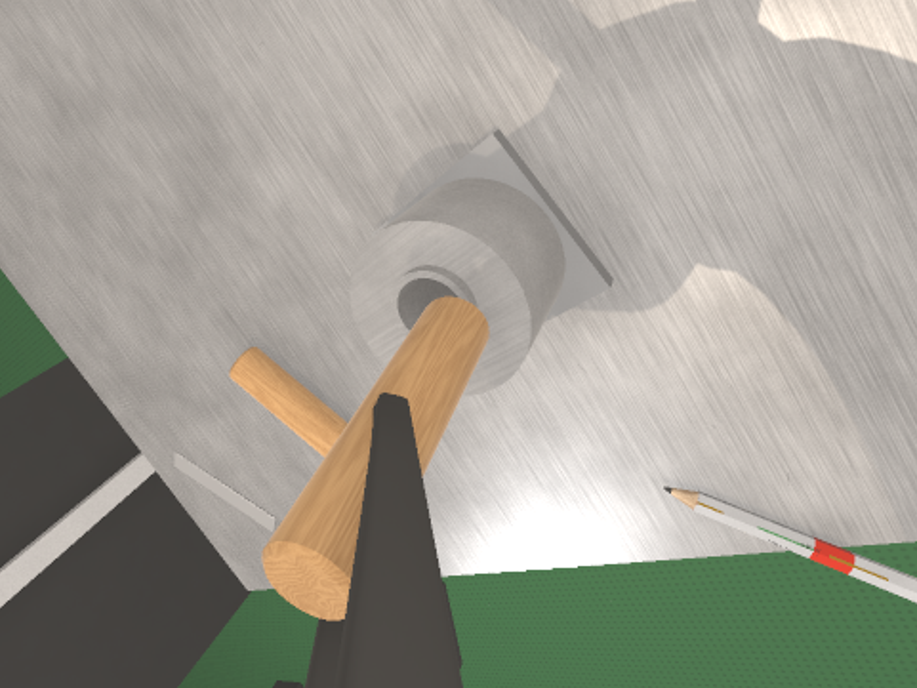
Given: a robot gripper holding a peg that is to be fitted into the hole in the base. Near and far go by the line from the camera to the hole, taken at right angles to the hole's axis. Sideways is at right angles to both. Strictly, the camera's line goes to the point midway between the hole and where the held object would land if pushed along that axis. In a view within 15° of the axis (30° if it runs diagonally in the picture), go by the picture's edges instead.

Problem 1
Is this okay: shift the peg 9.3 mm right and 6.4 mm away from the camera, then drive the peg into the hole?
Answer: Not yet. That move goes the wrong way. Swing the peg's tail end 5° left, pivoting on its tip. Move the peg 9.3 mm left and 6.4 mm away from the camera. Then slide it straight in.
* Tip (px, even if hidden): (456, 324)
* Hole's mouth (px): (430, 312)
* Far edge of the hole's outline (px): (413, 334)
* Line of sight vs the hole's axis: 38°
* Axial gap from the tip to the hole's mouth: 4.3 mm
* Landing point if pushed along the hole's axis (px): (461, 317)
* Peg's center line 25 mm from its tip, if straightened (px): (425, 365)
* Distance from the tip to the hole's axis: 11.2 mm
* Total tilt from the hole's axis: 5°
